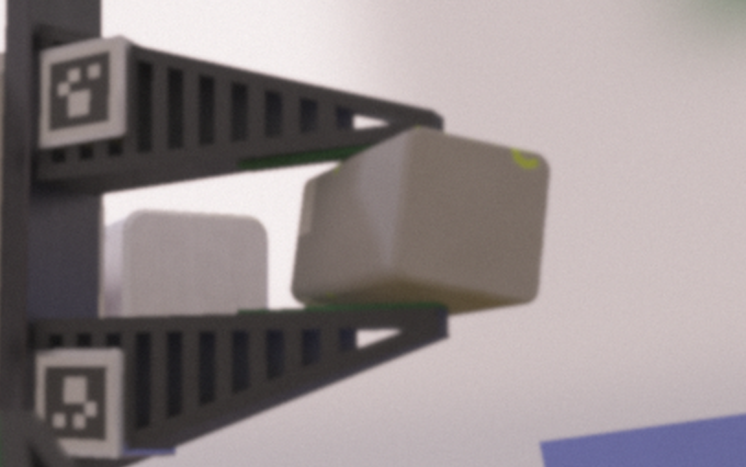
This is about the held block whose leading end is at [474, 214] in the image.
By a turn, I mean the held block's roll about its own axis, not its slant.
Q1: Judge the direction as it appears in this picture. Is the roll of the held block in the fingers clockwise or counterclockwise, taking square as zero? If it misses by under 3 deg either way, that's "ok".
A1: clockwise
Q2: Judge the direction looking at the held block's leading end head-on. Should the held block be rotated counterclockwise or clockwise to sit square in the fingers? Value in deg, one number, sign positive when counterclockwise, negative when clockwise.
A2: 9
